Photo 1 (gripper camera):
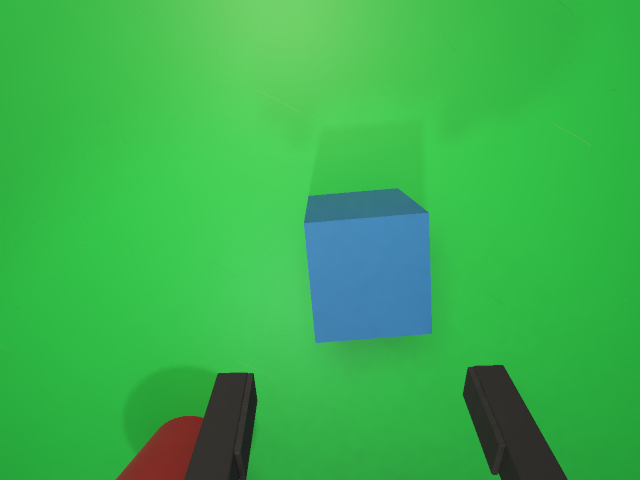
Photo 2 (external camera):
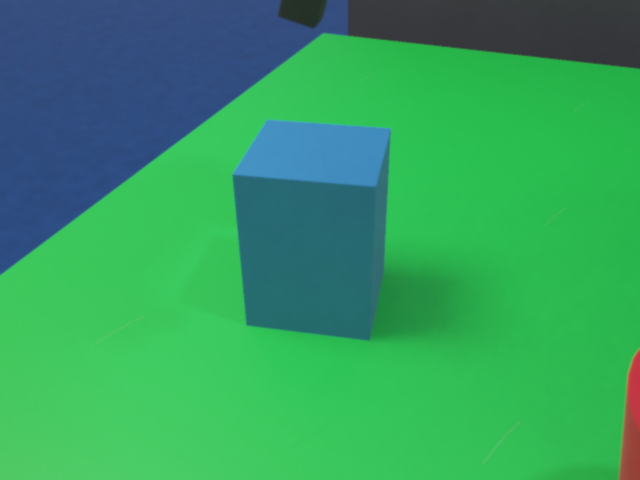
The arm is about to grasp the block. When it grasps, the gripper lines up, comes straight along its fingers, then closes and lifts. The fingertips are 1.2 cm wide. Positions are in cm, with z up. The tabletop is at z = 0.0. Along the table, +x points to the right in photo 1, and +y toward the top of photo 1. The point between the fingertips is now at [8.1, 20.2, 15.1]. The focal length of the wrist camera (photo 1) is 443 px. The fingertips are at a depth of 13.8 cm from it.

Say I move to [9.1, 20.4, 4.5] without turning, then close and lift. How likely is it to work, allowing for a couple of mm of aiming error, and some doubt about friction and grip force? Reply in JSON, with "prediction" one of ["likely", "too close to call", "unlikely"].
{"prediction": "likely"}

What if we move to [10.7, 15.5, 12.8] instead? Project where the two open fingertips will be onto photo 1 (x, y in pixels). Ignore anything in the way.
[336, 459] and [504, 454]

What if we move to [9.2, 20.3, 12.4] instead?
[297, 341] and [472, 336]

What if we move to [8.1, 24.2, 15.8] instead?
[246, 268] and [484, 261]

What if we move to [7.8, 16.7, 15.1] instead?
[251, 479] and [447, 474]

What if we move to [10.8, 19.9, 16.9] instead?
[348, 430] and [586, 423]

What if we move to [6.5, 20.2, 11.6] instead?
[229, 335] and [396, 330]

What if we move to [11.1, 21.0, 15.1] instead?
[355, 360] and [567, 354]
